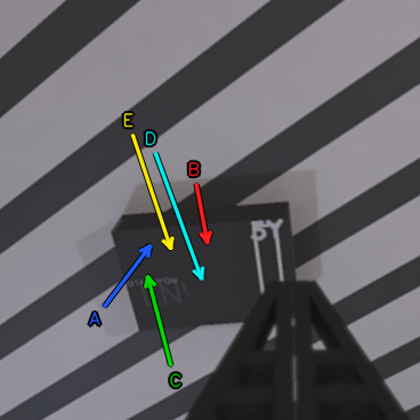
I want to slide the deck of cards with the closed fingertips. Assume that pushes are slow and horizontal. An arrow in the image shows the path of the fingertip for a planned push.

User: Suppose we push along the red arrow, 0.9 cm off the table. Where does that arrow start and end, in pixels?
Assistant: From (196, 184) to (207, 242)

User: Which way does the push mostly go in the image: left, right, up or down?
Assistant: down

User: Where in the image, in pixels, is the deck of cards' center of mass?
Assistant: (212, 267)

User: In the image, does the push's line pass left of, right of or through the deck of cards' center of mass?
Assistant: Through it

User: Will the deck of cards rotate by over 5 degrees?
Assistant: No
